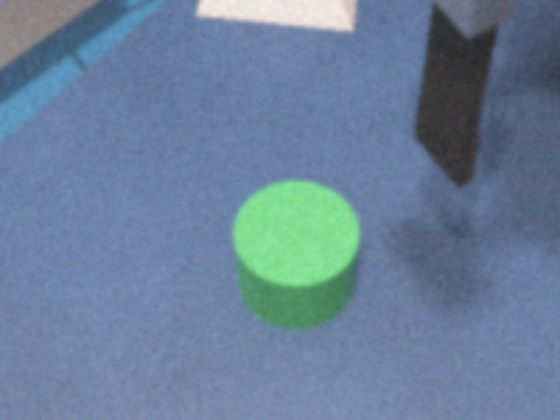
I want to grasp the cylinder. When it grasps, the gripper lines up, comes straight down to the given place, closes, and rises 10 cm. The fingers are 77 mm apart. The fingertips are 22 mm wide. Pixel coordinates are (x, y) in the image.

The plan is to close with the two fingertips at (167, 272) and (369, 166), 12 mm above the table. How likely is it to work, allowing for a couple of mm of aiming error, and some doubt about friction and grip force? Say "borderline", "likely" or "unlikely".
borderline
